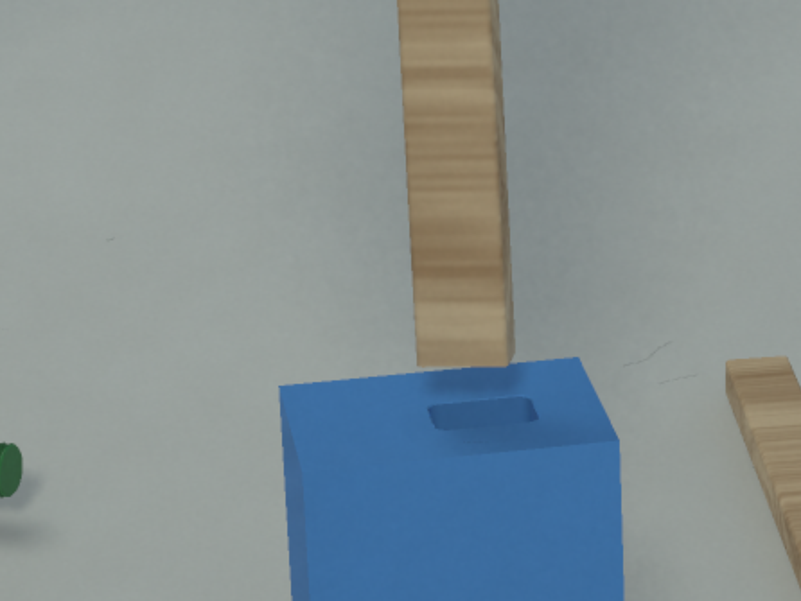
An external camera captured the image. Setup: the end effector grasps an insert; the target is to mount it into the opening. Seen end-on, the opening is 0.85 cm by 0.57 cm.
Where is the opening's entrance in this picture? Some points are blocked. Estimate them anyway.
[483, 412]
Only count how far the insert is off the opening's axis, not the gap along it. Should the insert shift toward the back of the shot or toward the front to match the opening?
Toward the back
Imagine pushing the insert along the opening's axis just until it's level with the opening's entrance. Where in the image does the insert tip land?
[469, 420]
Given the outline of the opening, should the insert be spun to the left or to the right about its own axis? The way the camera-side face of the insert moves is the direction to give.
right
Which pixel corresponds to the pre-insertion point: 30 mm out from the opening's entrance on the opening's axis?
[468, 61]
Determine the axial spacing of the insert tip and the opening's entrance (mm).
5.4 mm
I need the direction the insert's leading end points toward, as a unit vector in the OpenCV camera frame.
[0.04, 0.98, 0.22]
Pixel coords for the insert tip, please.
[466, 358]
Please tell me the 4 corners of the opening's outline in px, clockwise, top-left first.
[426, 404], [528, 394], [540, 420], [436, 430]
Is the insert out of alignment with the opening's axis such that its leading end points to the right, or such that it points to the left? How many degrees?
right, 0.5°
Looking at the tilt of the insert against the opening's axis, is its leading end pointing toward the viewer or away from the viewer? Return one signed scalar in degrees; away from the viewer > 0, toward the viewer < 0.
-5.3
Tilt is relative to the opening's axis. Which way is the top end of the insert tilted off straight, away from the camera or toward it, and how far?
Away from the camera, 5.3 degrees
